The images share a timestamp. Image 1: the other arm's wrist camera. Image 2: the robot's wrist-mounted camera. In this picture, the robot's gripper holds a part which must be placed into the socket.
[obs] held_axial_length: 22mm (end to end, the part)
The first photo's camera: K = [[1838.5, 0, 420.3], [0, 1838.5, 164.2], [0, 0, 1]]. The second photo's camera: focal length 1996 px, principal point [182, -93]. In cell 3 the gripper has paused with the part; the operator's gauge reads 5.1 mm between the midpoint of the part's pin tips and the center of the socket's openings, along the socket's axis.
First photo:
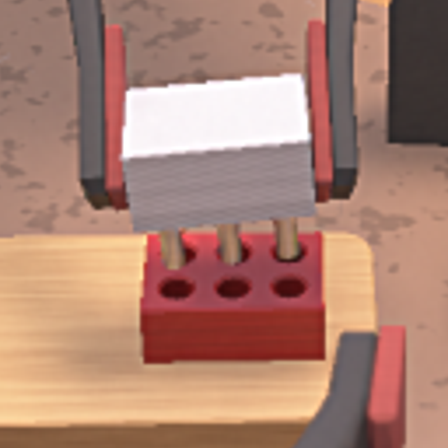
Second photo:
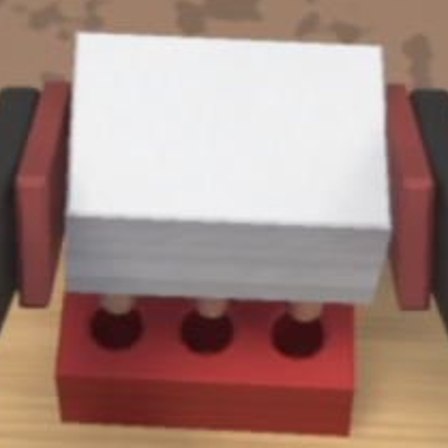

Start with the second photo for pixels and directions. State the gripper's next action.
Swing the part's back end 4° left, pivoting on its lower end. Twist it 3° clockwise, as seen from its back end. Then guide it straight in.
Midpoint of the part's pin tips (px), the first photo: [231, 240]
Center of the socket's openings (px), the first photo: [233, 269]
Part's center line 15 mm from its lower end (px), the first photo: [220, 154]
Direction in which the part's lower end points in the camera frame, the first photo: [0.04, 0.82, 0.57]
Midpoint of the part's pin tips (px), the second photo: [211, 259]
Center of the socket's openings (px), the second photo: [209, 287]
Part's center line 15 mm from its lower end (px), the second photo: [223, 169]
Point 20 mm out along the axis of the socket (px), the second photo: [208, 166]
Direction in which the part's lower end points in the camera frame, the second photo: [-0.06, 0.62, 0.78]
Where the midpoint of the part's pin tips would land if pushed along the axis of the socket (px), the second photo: [211, 288]
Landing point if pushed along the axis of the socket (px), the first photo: [232, 268]
